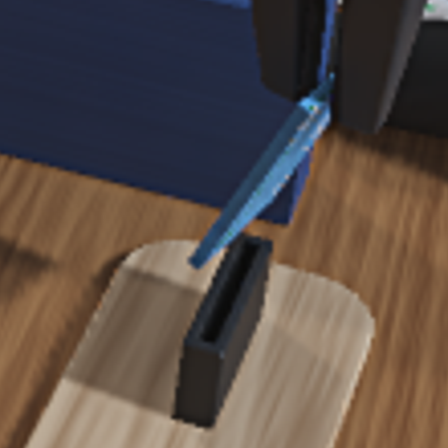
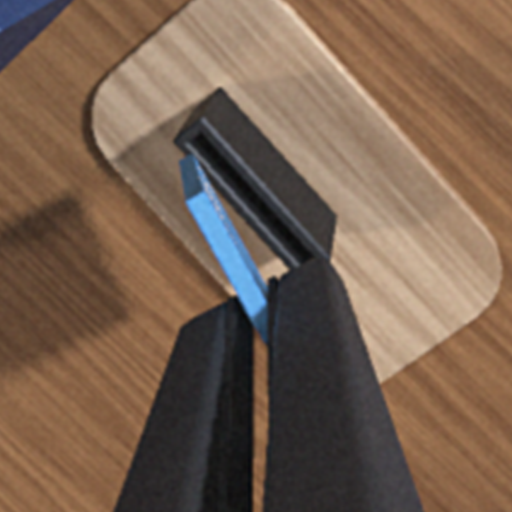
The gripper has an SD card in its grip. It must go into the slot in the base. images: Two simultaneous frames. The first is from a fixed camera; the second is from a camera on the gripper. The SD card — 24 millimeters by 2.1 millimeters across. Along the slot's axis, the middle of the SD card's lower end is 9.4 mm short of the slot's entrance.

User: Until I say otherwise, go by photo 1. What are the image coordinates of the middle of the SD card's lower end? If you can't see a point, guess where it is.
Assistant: (229, 231)

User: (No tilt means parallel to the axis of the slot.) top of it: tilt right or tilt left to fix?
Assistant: left

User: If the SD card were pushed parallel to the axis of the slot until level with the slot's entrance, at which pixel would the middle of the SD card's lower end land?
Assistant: (221, 284)

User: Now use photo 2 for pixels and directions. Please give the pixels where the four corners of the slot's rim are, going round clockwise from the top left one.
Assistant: (188, 143), (200, 133), (314, 259), (301, 268)

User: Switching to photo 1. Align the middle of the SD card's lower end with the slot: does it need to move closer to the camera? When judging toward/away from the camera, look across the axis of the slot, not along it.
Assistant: yes

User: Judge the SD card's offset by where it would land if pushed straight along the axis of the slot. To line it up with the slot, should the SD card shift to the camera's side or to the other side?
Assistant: the camera's side

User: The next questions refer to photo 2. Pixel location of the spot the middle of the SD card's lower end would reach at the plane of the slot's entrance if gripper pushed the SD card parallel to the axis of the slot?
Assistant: (241, 204)

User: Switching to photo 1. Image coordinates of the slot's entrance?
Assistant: (229, 289)

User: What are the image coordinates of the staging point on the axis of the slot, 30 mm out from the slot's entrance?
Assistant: (255, 116)

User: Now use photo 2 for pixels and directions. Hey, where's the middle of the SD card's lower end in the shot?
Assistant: (229, 235)

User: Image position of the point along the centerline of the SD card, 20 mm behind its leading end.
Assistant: (243, 273)

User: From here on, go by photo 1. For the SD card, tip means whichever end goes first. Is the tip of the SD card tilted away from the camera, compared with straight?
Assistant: Yes

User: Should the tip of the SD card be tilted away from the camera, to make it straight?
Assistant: No

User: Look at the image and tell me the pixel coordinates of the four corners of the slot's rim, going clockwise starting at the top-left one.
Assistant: (243, 238), (259, 243), (215, 342), (197, 337)

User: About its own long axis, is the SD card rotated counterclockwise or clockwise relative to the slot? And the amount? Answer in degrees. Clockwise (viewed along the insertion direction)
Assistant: 12.4° clockwise

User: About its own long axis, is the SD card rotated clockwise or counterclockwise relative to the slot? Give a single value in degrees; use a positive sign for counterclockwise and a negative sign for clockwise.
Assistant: -12.4

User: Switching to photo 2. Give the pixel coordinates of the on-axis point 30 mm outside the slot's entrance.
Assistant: (207, 322)

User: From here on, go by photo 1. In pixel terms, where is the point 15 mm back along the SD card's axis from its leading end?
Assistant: (280, 159)

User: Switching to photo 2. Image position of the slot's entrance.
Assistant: (251, 201)

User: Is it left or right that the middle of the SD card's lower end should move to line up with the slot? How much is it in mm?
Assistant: 1.2 mm right

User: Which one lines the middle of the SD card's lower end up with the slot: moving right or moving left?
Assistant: right
